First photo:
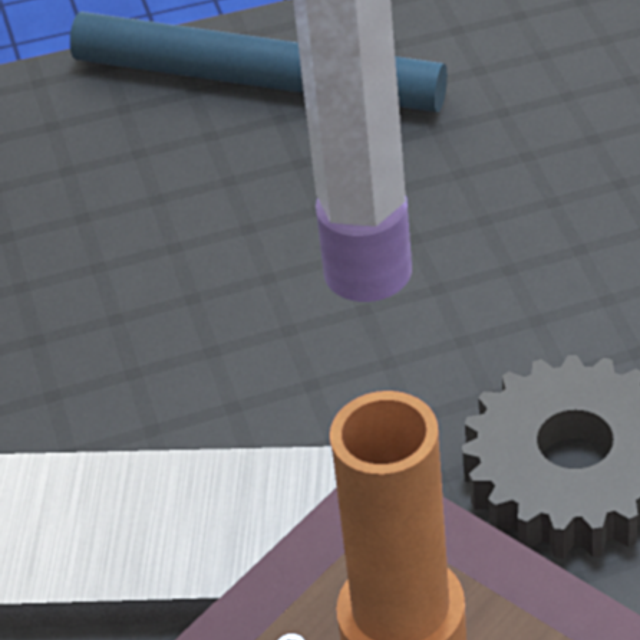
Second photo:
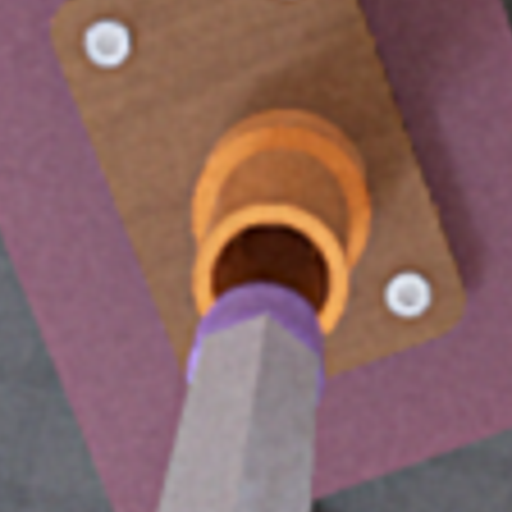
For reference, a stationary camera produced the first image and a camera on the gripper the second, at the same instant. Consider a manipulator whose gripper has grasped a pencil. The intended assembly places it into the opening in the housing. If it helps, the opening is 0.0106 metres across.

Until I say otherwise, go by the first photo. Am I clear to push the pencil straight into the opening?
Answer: Yes. It's lined up and straight, so guide it straight in.
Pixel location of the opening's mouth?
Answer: (384, 431)
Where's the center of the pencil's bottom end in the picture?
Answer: (368, 276)
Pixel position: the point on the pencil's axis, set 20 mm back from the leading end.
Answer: (355, 146)
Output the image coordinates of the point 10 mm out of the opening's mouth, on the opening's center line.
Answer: (378, 378)
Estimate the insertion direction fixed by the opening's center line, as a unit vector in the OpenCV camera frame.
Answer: [-0.04, 0.72, 0.70]
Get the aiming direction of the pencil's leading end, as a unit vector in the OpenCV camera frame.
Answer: [-0.04, 0.72, 0.69]
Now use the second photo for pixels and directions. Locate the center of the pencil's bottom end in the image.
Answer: (261, 346)
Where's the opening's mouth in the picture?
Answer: (270, 281)
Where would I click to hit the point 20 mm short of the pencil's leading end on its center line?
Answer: (252, 402)
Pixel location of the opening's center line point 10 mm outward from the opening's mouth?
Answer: (267, 302)
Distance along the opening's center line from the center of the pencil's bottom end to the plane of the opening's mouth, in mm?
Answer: 27 mm
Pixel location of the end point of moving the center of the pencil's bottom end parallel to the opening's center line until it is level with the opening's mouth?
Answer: (271, 282)
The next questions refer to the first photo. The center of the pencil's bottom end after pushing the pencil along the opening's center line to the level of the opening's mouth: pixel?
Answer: (383, 431)
